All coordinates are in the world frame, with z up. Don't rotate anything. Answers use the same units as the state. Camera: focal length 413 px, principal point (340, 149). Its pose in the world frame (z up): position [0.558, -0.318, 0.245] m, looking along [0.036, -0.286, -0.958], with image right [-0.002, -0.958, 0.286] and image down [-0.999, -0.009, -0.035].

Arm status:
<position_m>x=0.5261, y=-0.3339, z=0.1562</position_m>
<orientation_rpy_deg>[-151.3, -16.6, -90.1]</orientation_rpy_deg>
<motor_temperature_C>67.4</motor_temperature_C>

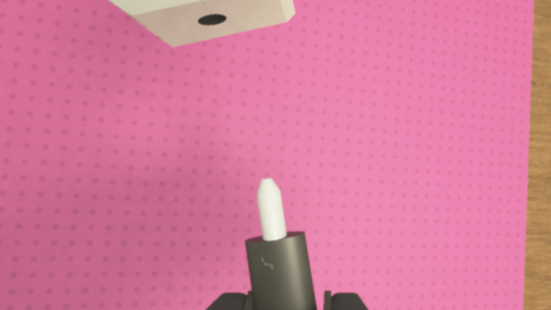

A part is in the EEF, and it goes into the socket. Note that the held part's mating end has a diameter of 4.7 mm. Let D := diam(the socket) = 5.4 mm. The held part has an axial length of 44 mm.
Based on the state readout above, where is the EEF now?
x=0.5261, y=-0.3339, z=0.1562
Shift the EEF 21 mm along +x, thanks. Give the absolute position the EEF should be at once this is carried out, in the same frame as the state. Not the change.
x=0.5471, y=-0.3339, z=0.1562
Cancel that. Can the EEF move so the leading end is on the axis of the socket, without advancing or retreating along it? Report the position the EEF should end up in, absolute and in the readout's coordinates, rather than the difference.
x=0.5255, y=-0.3304, z=0.1600
